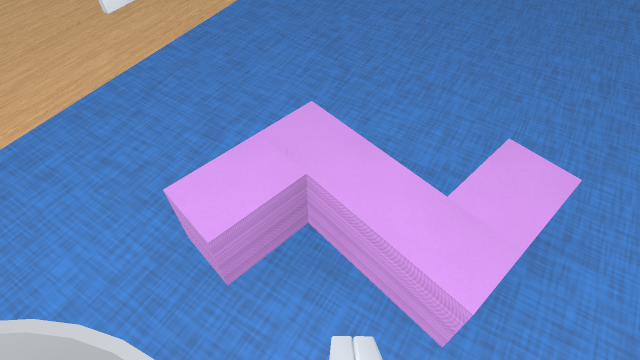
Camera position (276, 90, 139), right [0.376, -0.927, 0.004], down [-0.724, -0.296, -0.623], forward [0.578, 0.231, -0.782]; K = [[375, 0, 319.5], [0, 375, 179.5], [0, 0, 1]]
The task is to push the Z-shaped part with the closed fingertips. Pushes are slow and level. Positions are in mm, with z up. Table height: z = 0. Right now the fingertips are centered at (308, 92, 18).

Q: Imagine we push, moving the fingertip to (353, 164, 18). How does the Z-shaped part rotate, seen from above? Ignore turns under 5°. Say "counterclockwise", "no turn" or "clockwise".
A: clockwise
